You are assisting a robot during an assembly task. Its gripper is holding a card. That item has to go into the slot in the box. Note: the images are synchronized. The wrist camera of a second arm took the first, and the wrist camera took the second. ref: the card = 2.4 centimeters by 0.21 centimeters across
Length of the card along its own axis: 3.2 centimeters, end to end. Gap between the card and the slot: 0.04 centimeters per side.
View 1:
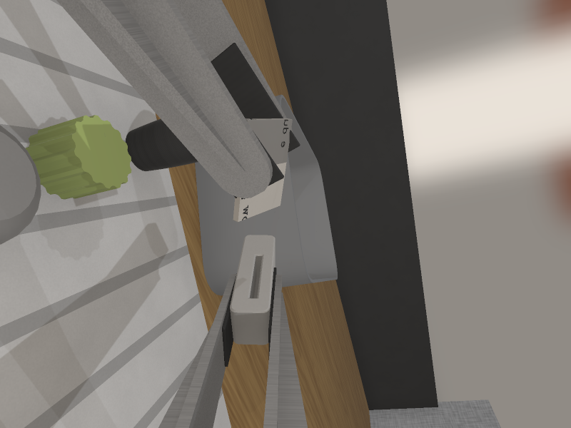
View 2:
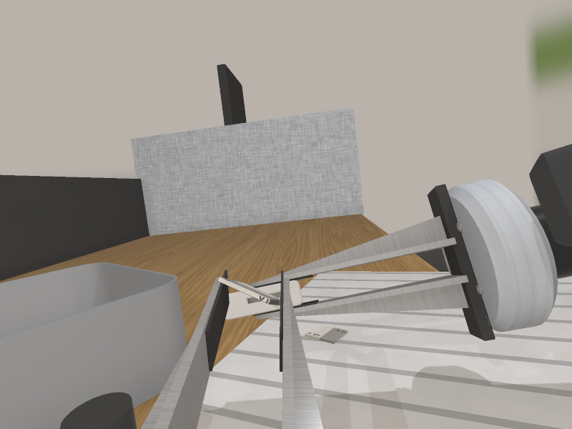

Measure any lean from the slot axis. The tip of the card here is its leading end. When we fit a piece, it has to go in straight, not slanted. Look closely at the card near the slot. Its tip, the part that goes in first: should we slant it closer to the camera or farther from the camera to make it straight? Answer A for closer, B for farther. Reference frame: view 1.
B
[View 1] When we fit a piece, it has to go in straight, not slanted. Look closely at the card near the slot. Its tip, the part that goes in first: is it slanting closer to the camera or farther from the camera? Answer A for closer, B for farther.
A
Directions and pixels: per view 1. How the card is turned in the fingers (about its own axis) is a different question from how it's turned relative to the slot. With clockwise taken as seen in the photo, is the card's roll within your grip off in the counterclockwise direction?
No
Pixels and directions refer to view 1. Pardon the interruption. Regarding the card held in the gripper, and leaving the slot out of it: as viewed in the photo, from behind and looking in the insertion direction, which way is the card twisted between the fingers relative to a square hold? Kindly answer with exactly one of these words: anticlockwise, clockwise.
clockwise
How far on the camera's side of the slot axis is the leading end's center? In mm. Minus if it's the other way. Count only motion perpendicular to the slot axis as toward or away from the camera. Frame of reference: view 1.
1.5
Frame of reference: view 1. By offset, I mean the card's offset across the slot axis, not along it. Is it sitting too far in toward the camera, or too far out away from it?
Too far in toward the camera
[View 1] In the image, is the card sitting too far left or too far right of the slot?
Right
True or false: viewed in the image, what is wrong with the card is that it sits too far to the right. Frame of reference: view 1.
True
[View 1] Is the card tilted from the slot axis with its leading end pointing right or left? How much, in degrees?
left, 8.0°
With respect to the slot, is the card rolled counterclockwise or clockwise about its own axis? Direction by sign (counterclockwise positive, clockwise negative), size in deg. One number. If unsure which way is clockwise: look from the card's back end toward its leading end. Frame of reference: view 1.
-33.7
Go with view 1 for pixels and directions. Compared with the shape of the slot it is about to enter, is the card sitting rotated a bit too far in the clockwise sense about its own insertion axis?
Yes
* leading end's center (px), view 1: [258, 212]
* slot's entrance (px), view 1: [256, 274]
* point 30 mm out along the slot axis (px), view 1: [253, 211]
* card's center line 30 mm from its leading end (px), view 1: [268, 125]
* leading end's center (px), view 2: [265, 294]
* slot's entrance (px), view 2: [268, 297]
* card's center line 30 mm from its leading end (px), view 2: [244, 290]
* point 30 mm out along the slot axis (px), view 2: [263, 299]
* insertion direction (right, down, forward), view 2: [0.03, 0.21, 0.98]
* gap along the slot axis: 30.2 mm
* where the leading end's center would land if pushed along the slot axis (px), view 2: [270, 293]
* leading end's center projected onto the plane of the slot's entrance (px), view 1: [260, 276]
